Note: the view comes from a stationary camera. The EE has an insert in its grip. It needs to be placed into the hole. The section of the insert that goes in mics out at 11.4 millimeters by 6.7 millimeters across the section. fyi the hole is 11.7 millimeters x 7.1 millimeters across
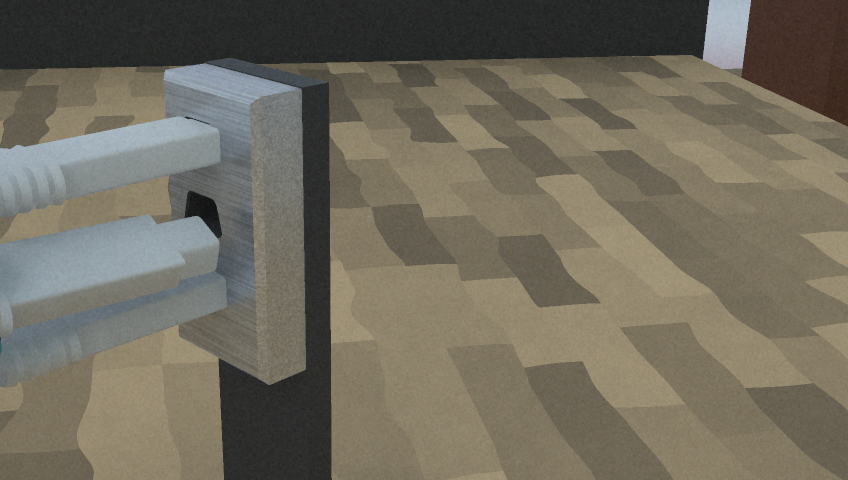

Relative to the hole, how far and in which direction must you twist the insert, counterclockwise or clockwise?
Twist it 27° counterclockwise.
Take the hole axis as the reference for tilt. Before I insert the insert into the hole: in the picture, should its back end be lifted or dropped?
Dropped
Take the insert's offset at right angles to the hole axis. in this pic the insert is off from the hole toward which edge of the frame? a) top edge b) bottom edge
b
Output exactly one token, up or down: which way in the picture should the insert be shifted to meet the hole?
up
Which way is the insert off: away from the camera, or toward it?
toward
